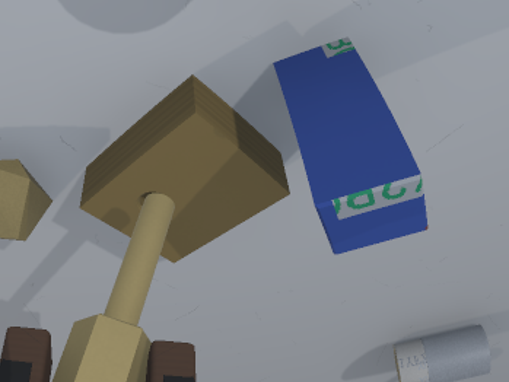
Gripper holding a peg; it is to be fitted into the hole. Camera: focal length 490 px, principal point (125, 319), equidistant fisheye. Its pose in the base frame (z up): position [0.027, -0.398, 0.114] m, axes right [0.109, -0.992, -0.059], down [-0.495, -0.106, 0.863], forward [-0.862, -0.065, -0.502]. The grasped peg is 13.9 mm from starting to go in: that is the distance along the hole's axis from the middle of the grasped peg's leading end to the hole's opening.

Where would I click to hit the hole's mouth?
(152, 203)
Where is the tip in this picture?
(159, 203)
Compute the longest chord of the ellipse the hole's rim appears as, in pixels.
27 px
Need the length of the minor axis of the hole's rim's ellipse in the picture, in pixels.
19 px
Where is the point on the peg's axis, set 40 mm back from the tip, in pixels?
(109, 352)
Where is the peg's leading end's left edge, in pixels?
(144, 200)
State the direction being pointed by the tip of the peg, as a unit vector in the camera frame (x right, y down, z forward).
[0.29, -0.86, 0.41]
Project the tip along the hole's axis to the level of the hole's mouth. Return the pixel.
(160, 165)
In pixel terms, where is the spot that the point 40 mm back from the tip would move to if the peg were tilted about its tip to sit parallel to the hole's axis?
(155, 353)
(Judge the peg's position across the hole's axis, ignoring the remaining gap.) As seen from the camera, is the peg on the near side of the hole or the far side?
near
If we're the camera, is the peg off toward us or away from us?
toward us
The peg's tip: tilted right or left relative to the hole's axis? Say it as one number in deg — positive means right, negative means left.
+13.4
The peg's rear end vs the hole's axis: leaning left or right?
Left
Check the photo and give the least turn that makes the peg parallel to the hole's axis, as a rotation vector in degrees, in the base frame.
[13, 6, 0]
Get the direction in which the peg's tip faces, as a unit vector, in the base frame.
[0.10, -0.22, -0.97]
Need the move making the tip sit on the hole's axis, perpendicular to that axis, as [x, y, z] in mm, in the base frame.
[-14.6, -0.2, 0.0]
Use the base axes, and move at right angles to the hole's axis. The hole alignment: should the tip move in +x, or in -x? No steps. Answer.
-x
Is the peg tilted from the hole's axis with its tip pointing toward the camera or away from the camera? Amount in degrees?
Toward, 4.2 deg
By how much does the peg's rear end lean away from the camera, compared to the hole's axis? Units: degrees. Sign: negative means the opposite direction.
+4.2
